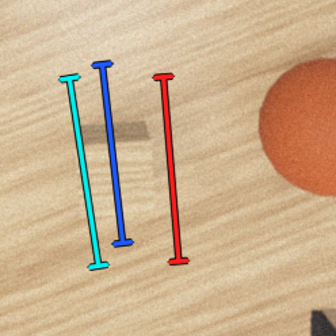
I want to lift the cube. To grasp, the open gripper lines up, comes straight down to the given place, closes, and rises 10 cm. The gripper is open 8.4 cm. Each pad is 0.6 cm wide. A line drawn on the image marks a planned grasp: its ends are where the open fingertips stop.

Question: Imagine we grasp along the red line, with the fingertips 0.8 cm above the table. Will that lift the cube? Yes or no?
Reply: No
